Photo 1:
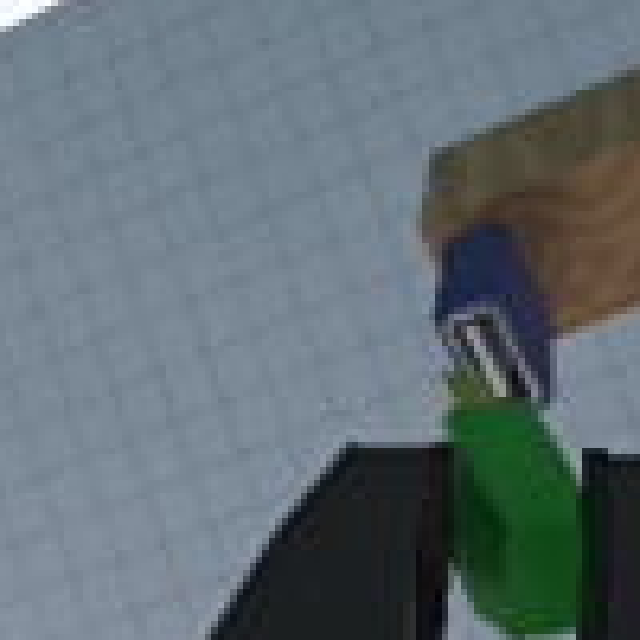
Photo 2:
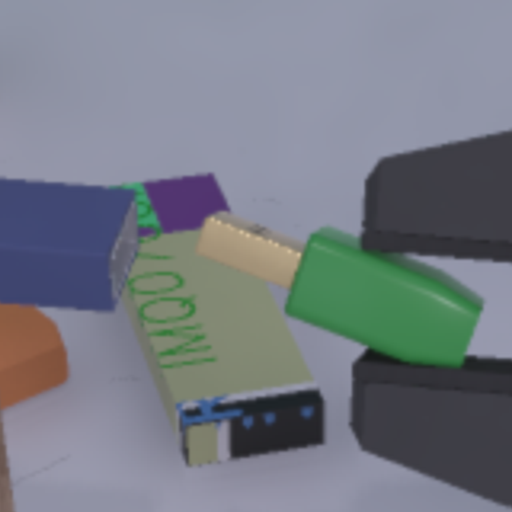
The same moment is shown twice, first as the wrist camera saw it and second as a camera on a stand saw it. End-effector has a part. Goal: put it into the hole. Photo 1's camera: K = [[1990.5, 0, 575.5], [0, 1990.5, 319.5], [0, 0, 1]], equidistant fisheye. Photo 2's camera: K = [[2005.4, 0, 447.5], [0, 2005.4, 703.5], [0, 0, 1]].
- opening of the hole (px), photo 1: [492, 361]
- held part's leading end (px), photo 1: [459, 419]
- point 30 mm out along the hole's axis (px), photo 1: [482, 499]
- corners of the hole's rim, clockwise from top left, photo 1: [449, 324], [489, 307], [535, 398], [496, 413]
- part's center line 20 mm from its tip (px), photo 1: [506, 510]
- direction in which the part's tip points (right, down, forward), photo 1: [-0.29, -0.41, 0.87]
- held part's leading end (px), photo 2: [208, 230]
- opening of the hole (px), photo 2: [124, 250]
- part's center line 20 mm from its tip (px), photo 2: [366, 292]
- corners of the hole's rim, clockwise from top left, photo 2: [133, 205], [136, 241], [114, 295], [111, 259]
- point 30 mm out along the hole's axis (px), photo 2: [373, 270]
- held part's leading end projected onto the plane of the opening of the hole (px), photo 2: [121, 223]
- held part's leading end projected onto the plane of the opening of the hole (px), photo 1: [464, 375]

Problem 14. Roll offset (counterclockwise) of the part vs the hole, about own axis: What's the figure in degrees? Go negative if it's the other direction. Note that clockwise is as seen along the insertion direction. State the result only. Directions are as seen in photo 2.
-27

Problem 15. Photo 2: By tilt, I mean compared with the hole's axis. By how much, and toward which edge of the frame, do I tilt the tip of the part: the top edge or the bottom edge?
16° toward the bottom edge

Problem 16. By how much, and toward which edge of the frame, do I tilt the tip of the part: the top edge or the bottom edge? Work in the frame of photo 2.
16° toward the bottom edge

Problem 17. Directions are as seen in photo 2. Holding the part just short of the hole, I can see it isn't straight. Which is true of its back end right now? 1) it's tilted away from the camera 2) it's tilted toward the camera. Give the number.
1

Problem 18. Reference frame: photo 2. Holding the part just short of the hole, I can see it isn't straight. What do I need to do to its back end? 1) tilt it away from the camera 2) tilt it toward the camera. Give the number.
2

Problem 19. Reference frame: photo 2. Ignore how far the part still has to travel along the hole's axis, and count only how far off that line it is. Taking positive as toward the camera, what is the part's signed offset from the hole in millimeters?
+2 mm

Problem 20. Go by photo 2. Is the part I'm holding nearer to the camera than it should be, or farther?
It's nearer than it should be.
